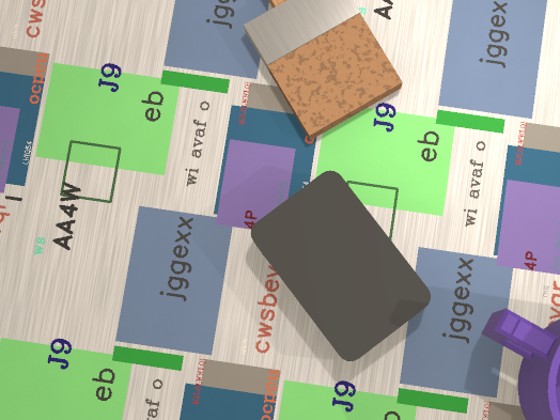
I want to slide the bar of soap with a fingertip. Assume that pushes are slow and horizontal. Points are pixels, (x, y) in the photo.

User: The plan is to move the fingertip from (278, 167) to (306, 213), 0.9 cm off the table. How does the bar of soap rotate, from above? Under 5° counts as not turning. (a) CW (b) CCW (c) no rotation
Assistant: c
